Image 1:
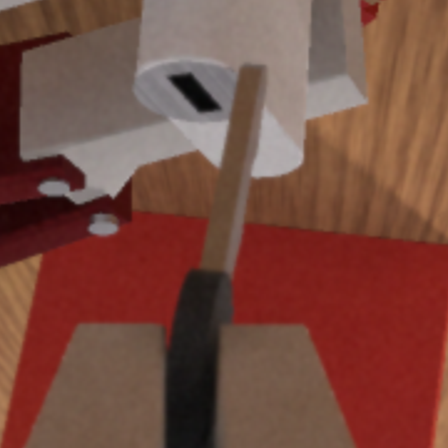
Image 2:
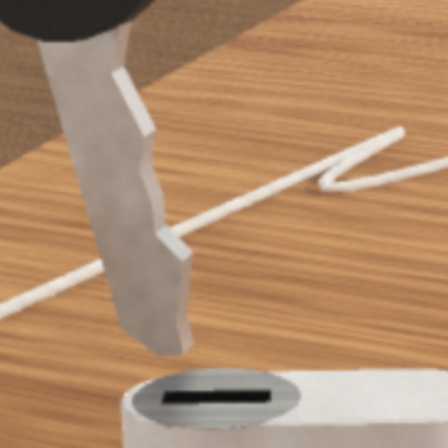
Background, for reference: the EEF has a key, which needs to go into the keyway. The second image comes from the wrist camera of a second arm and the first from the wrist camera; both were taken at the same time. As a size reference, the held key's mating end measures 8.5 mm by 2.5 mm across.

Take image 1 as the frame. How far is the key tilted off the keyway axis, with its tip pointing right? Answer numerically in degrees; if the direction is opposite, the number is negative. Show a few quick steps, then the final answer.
Tip at [256, 72]
30 mm back along its center line: [212, 301]
If it were straight, that would be at [239, 326]
The difference has a component of 28.9 px left
At about 9.79 px/mm, that's 28.9 / 9.79 = 3.0 mm
Its tail end leans asin(3.0 / 30) = 6° that way, so its tip points right
=> 6

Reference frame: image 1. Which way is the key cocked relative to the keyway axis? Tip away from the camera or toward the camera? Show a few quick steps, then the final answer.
If it were straight, the key would be seen about 60° from end-on
It's seen about 51° from end-on
Its tail end leans 60 - 51 = 9° toward the camera, so its tip points away from the camera
=> away

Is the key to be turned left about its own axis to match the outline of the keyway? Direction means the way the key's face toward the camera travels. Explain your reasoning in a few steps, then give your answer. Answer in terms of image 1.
Across its tip, its midline runs from [245, 71] to [267, 73]
Matched to the keyway, that would run from [246, 73] to [266, 70]
So it's rolled about 19° right
=> yes

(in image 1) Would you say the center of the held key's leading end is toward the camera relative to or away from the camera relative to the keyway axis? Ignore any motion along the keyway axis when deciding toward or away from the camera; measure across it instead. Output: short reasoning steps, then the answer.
Image 1: tip at [256, 72], keyway at [195, 93]
Image 2: tip at [176, 349], keyway at [216, 397]
Let g be the gap along the axis, d the offset away from image 1's camera, and s the offset to the right in image 1
s ≈ 6.8 mm
In image 1 it looks -2.9 mm out along the axis: 0.88 g + 0.48 d - 0.01 s = -2.9
In image 2 it looks -3.5 mm across the axis (right is positive): 0.87 d + 0.5 s = -3.5
Solving: g = 1.1 mm, d = -7.9 mm
=> toward

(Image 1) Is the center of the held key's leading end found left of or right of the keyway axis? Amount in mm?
right, 6.8 mm

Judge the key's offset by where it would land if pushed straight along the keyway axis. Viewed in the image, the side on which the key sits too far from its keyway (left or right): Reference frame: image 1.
Right

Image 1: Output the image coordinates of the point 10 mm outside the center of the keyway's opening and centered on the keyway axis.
[188, 170]

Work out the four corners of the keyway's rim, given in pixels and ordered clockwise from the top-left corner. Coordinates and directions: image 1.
[165, 76], [190, 71], [223, 109], [199, 113]

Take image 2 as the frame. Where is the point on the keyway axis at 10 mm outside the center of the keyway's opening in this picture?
[211, 284]

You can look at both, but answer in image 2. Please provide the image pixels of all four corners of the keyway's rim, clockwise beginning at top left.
[164, 391], [271, 389], [270, 403], [160, 405]

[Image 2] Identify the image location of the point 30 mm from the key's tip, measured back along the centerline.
[84, 15]

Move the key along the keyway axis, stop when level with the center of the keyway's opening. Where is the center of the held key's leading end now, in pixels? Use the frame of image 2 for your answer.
[176, 360]

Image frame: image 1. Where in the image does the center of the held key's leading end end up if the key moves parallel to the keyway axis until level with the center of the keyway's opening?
[257, 63]
